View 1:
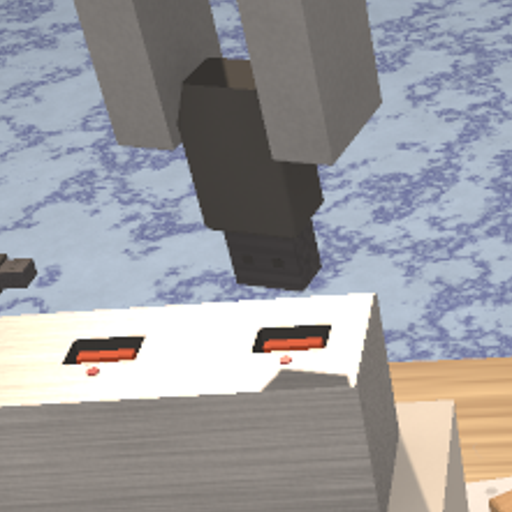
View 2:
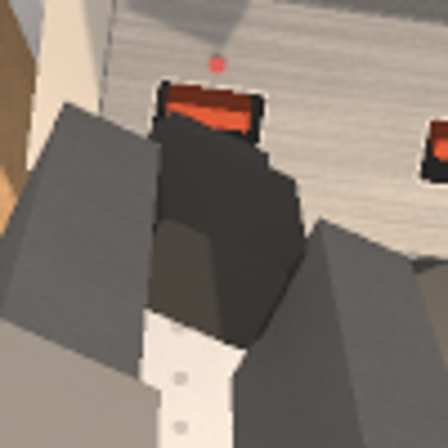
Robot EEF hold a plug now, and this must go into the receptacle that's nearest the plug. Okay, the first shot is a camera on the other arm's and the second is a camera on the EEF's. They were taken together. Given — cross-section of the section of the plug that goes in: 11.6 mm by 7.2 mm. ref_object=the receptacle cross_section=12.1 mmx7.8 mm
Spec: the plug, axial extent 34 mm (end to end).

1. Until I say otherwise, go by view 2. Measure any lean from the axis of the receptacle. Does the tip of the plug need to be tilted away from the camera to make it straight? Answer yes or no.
no
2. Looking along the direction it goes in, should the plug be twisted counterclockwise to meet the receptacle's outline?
Yes.
